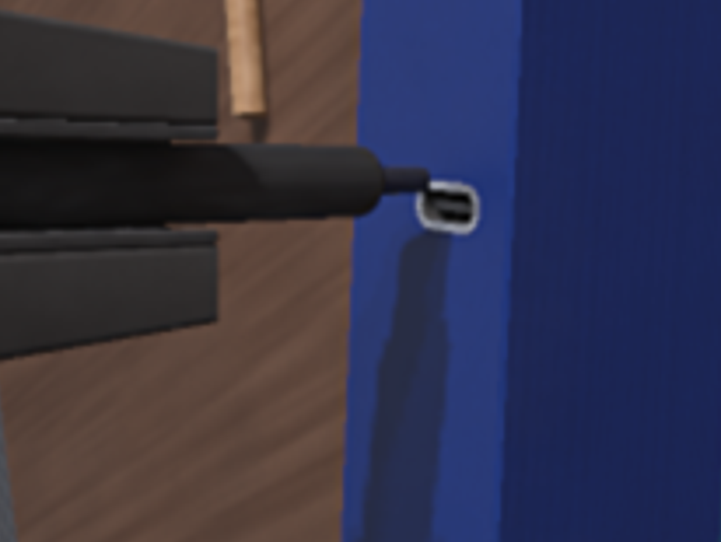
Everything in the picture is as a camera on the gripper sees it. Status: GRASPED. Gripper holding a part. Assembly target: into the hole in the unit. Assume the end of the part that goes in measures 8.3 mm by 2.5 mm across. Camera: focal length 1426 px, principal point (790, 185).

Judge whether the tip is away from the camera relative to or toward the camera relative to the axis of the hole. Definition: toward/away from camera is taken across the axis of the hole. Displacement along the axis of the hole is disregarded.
Away

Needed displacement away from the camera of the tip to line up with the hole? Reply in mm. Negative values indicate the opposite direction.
-1.8

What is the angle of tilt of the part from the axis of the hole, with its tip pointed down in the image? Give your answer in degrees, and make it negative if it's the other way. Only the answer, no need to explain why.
-1

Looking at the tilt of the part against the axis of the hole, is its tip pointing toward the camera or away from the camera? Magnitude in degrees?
Away, 12 degrees

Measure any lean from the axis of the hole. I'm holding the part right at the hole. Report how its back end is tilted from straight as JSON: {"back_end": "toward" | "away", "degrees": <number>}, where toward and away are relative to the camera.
{"back_end": "toward", "degrees": 12}

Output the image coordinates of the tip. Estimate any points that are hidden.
(400, 180)

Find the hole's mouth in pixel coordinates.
(447, 206)

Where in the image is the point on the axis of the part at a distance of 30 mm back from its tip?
(95, 185)

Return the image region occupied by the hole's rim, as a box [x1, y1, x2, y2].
[421, 187, 474, 226]

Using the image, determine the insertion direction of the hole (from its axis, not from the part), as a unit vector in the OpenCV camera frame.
[0.69, 0.01, 0.72]

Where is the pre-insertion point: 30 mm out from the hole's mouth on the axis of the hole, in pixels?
(114, 208)

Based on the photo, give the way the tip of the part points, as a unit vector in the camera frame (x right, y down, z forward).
[0.52, -0.01, 0.85]

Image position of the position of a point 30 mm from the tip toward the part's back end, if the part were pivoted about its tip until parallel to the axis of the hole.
(54, 177)

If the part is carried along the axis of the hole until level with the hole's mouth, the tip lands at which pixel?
(436, 180)
